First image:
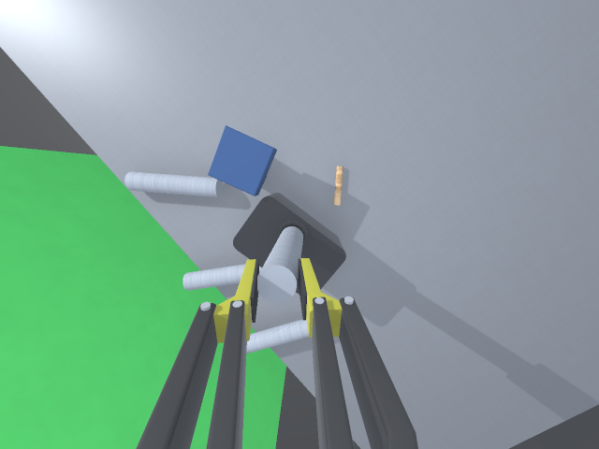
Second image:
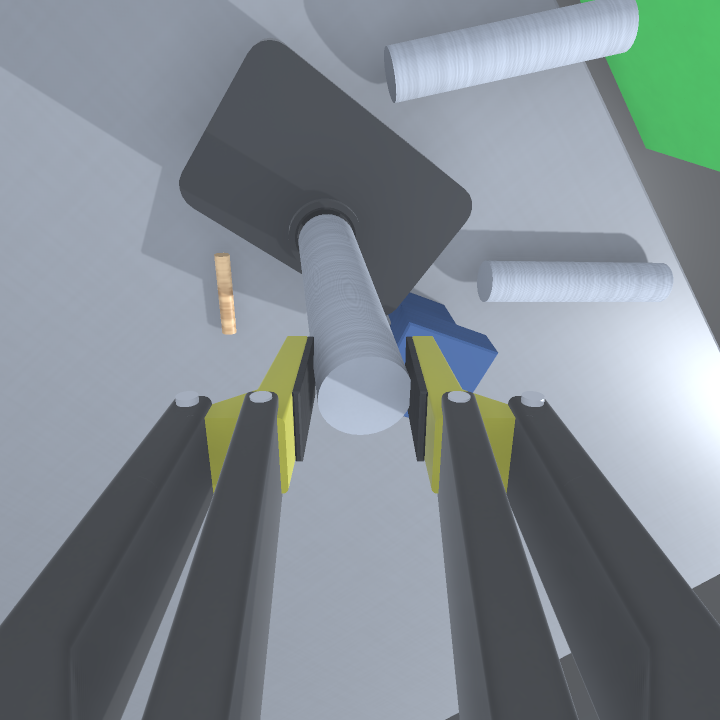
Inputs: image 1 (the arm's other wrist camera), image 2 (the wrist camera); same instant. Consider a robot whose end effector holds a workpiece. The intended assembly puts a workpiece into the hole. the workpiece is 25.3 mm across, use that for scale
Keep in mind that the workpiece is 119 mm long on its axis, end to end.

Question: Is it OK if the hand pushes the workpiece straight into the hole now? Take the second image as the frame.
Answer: Yes. It's lined up and straight, so push it straight in.
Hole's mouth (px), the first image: [292, 236]
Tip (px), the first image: [291, 237]
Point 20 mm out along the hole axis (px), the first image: [290, 241]
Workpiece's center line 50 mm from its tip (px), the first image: [287, 251]
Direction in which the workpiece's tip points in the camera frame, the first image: [0.05, -0.19, 0.98]
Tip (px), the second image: [326, 242]
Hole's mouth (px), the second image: [325, 237]
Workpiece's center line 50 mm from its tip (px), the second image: [338, 288]
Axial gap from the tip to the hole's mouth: 5.7 mm
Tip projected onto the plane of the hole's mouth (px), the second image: [325, 237]
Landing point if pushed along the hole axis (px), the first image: [292, 236]
